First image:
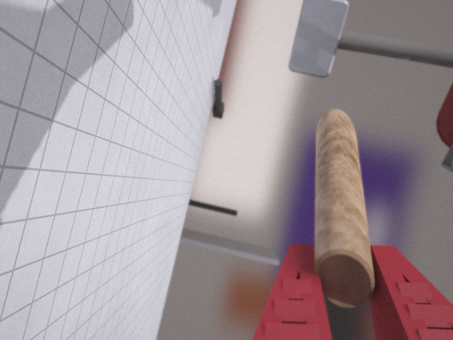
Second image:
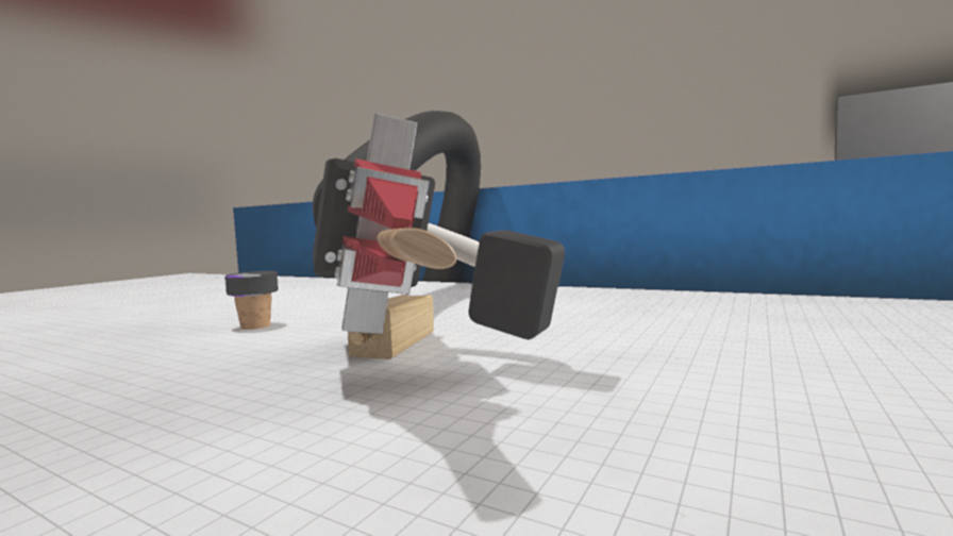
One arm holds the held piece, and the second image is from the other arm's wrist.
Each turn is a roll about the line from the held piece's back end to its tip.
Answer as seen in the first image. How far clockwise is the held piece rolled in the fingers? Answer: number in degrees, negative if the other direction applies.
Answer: -14

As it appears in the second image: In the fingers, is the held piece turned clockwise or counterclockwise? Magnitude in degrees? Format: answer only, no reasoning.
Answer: Clockwise, 14°

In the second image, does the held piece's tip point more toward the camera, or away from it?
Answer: Toward
